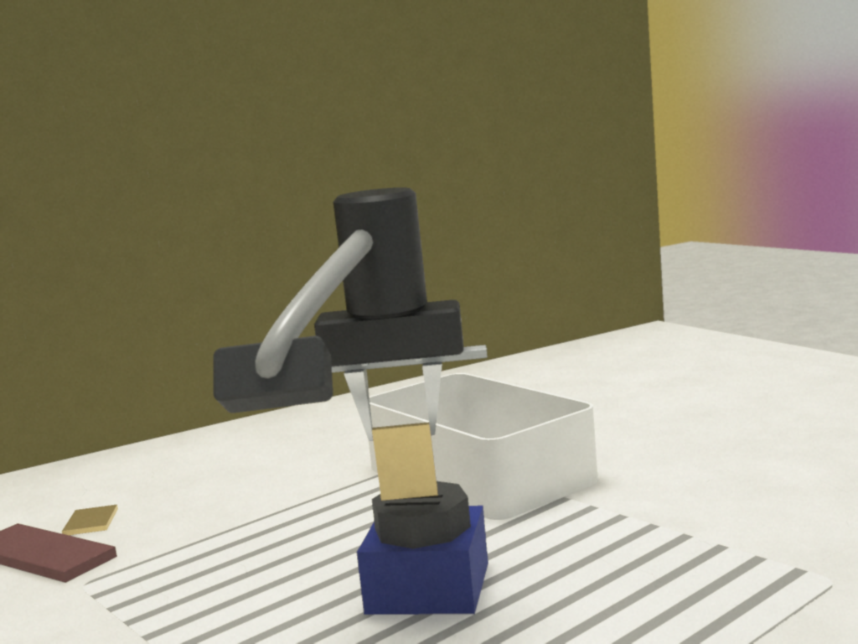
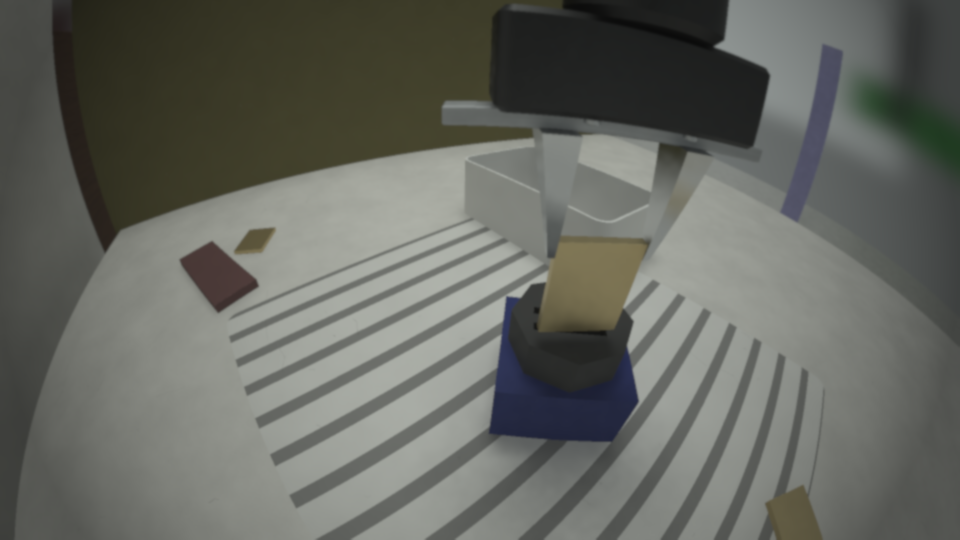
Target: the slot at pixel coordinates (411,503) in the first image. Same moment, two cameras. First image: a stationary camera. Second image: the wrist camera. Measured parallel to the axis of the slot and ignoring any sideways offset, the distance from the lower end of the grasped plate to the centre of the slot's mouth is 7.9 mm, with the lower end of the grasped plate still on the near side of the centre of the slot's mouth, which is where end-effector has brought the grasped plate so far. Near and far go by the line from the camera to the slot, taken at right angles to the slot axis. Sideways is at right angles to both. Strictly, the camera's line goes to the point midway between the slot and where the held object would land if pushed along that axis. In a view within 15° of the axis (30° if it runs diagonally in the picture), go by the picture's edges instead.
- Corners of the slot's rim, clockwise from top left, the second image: [533, 322], [606, 329], [607, 336], [533, 329]
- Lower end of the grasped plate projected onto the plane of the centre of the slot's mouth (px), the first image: [410, 507]
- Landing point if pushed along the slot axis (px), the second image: [572, 339]
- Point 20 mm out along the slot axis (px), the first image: [408, 475]

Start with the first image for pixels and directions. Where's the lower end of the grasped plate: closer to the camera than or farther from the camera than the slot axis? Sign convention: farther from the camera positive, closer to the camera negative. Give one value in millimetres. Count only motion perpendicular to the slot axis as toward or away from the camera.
-6.6

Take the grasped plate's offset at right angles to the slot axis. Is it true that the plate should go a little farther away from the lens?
Yes
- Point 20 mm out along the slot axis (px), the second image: [579, 298]

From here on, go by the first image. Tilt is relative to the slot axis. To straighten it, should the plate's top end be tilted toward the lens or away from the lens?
Away from the lens, 4 degrees.
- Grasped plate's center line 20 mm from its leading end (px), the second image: [586, 297]

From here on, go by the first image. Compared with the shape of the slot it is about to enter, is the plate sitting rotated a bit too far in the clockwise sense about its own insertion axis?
No

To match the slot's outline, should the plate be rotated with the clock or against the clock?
with
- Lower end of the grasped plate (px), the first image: [409, 496]
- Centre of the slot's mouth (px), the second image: [570, 329]
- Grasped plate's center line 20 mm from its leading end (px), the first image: [406, 468]
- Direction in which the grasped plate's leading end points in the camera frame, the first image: [0.11, 0.96, 0.27]
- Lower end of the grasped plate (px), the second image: [576, 327]

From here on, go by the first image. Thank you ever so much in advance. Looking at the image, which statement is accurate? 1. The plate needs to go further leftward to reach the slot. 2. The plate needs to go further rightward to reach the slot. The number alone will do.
2

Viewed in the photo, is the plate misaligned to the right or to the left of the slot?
Left

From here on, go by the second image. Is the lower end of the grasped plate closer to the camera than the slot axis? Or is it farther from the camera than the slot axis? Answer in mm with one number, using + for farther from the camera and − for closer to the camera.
-6.3

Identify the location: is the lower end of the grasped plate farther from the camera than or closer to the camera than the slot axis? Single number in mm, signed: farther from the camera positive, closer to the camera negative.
-6.3

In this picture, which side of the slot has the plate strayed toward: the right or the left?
It has strayed toward the right.

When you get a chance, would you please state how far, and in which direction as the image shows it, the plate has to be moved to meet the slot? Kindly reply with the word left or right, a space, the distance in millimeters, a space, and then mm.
left 2.3 mm
